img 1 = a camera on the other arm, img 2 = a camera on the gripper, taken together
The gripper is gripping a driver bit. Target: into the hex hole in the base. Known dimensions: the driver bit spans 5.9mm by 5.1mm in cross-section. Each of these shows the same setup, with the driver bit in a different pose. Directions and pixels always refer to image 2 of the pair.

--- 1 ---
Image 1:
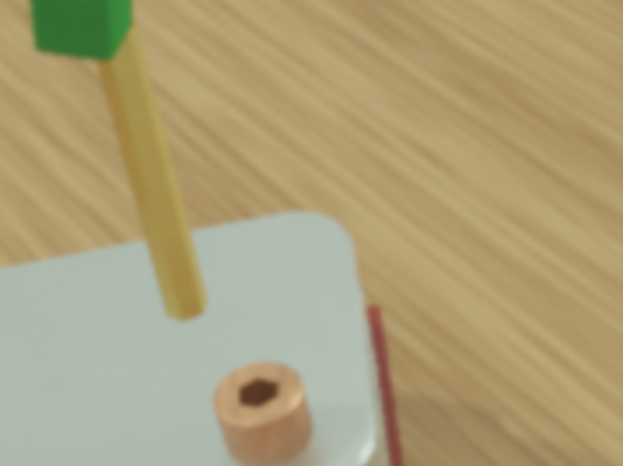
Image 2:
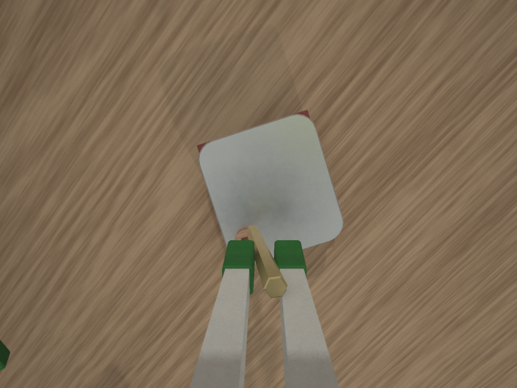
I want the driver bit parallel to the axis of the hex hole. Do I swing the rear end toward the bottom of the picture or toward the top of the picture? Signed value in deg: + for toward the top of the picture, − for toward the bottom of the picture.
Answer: -2
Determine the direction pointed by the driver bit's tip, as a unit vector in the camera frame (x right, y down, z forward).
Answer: [-0.11, -0.08, 0.99]

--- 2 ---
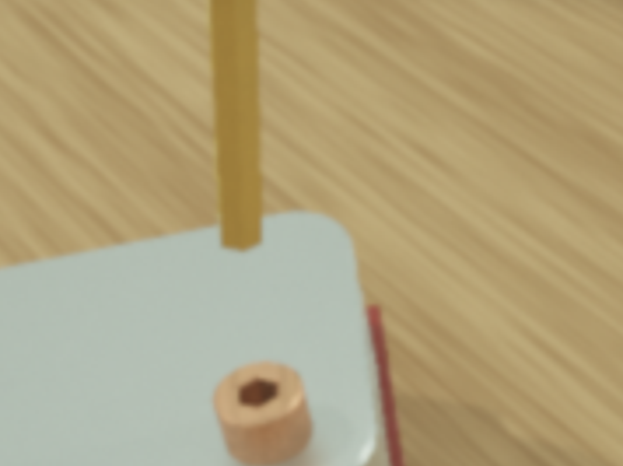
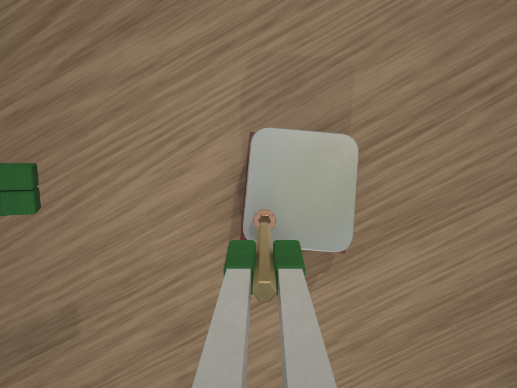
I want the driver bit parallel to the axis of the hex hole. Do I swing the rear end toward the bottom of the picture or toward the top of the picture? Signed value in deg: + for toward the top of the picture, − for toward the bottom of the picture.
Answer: 10
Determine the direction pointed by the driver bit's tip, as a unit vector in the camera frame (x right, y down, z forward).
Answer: [0.00, -0.11, 0.99]

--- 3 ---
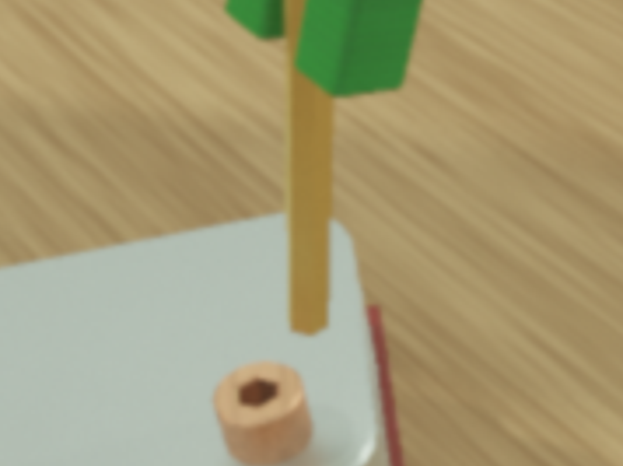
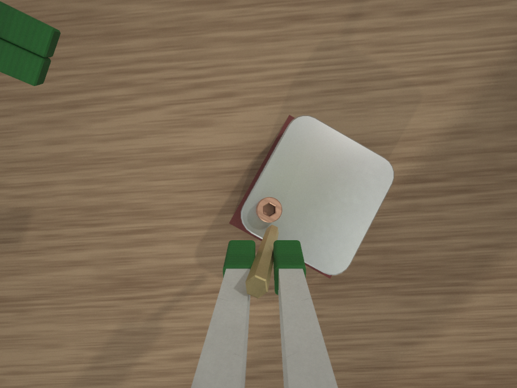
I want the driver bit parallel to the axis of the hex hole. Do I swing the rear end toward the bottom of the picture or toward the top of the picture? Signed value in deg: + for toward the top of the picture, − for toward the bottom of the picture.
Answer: 7
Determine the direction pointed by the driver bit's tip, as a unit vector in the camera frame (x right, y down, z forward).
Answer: [0.07, -0.07, 0.99]

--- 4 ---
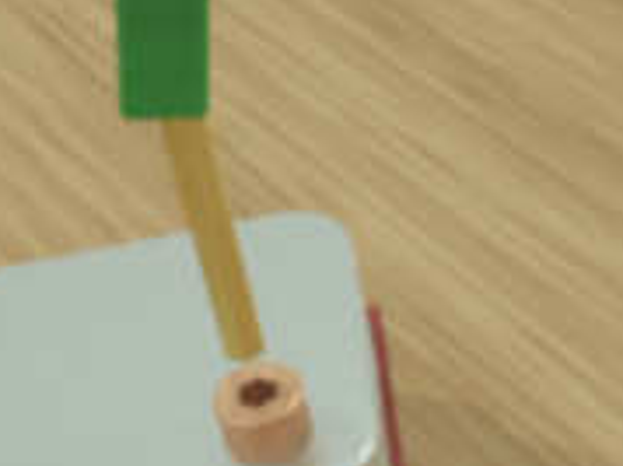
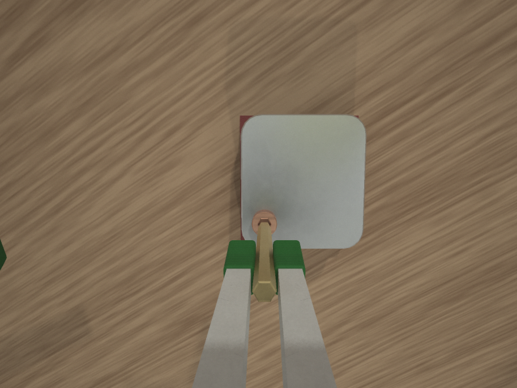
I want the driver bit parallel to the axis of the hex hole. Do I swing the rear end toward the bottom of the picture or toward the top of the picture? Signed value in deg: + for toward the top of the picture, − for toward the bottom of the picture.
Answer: 0
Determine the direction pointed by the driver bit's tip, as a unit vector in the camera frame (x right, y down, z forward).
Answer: [0.00, -0.11, 0.99]

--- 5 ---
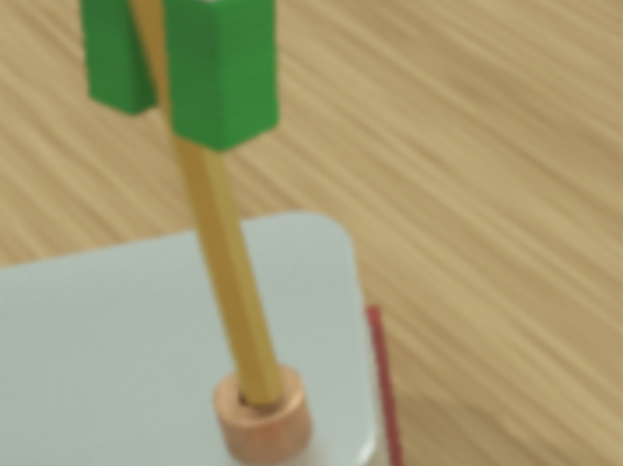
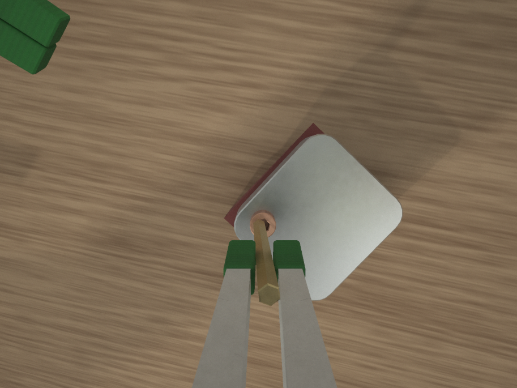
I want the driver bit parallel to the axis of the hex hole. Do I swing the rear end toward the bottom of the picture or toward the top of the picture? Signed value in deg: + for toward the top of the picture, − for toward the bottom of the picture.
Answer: 1
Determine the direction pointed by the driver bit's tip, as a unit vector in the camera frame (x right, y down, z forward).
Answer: [-0.05, -0.13, 0.99]

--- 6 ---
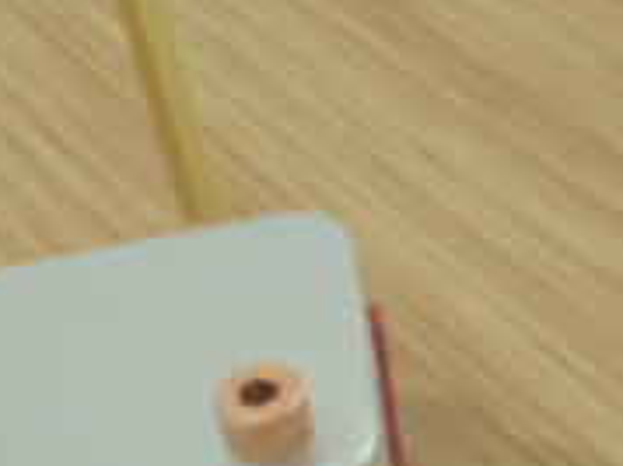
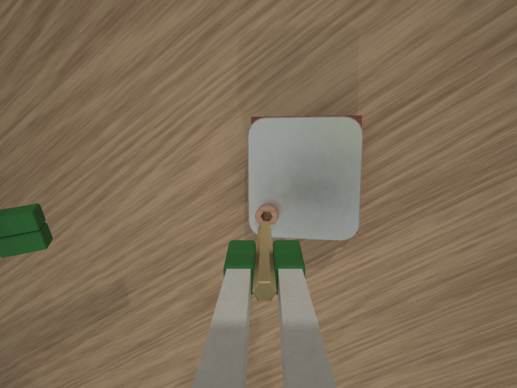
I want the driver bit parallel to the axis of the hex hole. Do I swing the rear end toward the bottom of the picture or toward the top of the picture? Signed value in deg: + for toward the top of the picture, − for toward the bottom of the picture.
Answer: -2
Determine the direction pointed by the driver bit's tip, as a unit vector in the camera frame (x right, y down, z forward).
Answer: [0.00, -0.11, 0.99]
